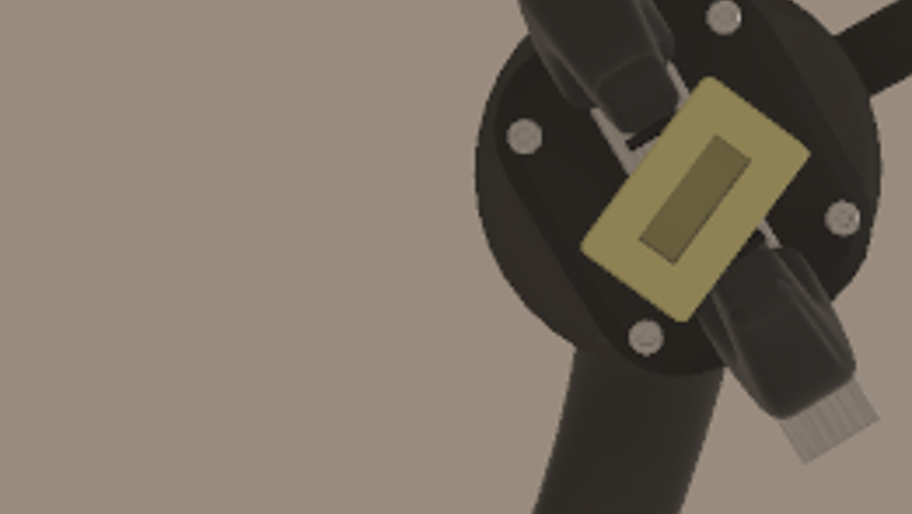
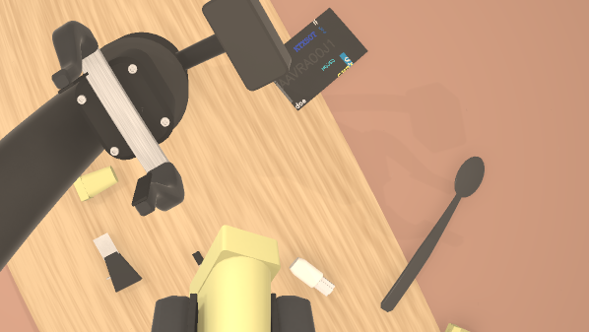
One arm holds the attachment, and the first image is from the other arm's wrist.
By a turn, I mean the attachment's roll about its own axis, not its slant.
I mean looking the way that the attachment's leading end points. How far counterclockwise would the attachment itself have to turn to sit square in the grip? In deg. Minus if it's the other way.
22
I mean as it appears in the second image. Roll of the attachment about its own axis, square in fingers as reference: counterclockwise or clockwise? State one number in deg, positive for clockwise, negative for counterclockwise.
22
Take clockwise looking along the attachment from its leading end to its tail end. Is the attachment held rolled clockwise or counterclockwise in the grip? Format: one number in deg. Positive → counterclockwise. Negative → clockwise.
22
